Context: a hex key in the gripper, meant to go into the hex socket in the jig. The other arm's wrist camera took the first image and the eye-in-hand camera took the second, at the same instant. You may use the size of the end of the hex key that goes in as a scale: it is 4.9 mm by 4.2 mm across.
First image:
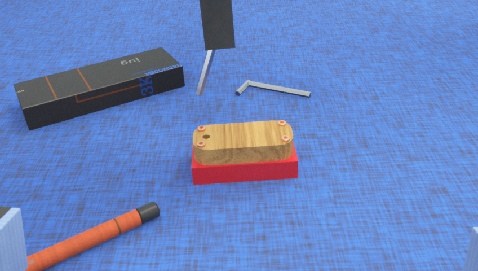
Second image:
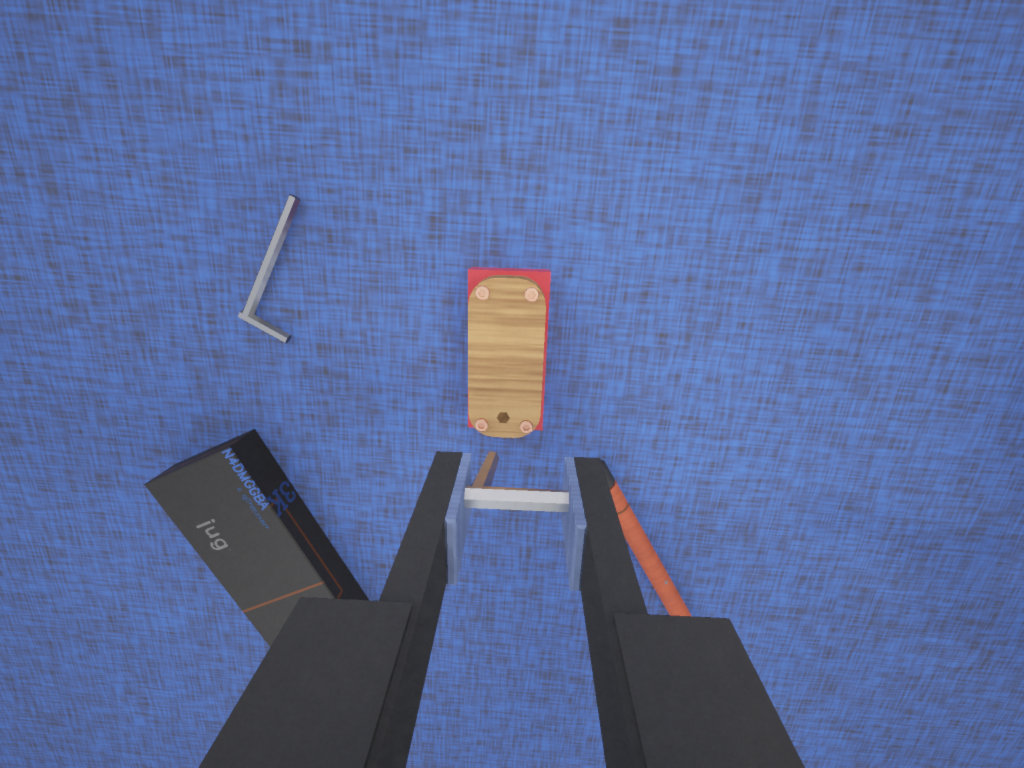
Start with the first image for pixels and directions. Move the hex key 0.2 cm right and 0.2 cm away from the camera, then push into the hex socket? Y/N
No. That move goes the wrong way. Swing the hex key's rear end 19 deg left, pivoting on its tip. Move the hex key 0.2 cm right and 0.2 cm toward the camera. Then push it straight in.
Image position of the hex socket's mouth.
(206, 136)
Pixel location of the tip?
(198, 93)
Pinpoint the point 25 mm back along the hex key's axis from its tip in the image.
(209, 57)
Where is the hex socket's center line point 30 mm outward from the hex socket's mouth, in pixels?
(202, 95)
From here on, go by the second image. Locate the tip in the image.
(492, 457)
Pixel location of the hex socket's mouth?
(503, 417)
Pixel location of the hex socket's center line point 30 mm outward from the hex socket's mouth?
(498, 452)
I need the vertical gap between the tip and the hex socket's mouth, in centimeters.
3.0 cm
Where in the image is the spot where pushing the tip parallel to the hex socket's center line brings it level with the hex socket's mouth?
(498, 422)
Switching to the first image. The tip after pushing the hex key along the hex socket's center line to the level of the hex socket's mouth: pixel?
(203, 135)
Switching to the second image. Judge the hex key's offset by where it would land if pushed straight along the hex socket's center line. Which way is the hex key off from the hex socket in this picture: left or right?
left
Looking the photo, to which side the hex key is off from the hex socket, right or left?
Left
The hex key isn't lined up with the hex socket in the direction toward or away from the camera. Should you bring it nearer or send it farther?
Nearer
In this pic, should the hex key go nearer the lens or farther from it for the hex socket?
Nearer
